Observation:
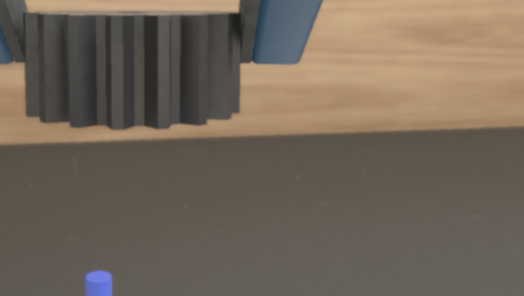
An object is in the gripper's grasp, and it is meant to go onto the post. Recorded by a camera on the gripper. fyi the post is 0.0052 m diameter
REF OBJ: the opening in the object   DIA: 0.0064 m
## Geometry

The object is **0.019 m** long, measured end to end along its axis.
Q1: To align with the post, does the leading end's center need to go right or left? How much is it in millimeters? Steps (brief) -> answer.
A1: Leading end at (132, 109), post at (98, 276)
Gap along the axis ≈ 34.8 mm
Pushed straight on, it lands at (134, 276)
Its miss has a component of 36.0 px right
Scale that way ≈ 4.93 px/mm
Offset = 36.0 / 4.93 = 7.3 mm
Answer: Left, 7.3 mm

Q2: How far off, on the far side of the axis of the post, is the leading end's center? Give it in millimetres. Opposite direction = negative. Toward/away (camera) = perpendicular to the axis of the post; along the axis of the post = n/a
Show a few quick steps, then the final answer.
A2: Leading end at (132, 109), post at (98, 276)
Gap along the axis ≈ 34.8 mm
Pushed straight on, it lands at (134, 276)
Its miss has a component of 1.5 px to the near side
Scale that way ≈ 2.21 px/mm
Offset = 1.5 / 2.21 = 0.7 mm
Answer: -0.7

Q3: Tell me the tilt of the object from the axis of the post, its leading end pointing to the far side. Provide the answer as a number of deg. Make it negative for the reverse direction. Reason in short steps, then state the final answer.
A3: If it were straight, the object would be seen about 78° from end-on
It's seen about 80° from end-on
Its tail end leans 80 - 78 = 2° to the far side, so its leading end points to the near side
Answer: -2
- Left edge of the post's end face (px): (85, 277)
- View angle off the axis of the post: 64°
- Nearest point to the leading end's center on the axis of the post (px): (95, 109)
